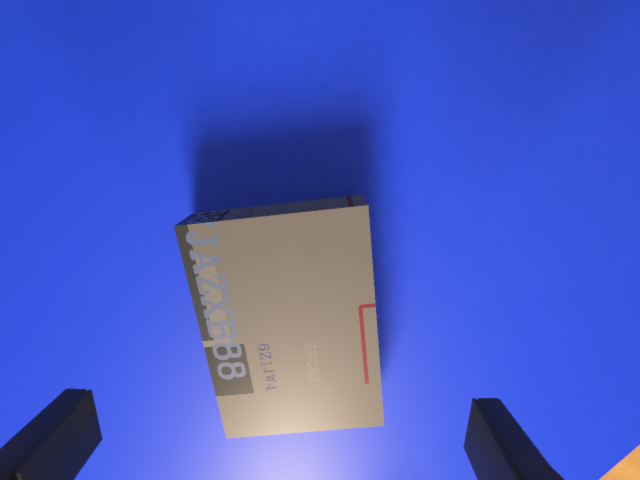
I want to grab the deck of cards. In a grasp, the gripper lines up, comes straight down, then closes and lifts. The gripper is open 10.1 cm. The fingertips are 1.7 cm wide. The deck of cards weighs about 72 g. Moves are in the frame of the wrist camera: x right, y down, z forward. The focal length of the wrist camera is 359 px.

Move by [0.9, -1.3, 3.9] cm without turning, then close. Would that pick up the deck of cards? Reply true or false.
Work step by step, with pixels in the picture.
Open fingertips: [184, 330] and [449, 336]
Their height above the table: 0.7 cm
Way in: clear.
The fingers overlap it by 1.1 cm from their tips.
Width at the pads: 6.3 cm
Once gripped, the pads press on it about 5° from head-on.
Weight: about 72 g
Center of mass: [291, 322], 0.6 cm horizontally from the middle of where it's gripped
The pads can hold that.
Answer: true

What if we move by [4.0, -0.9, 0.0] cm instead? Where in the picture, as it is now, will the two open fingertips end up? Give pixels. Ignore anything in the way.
[243, 381] and [614, 390]

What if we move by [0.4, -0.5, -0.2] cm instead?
[109, 399] and [486, 408]
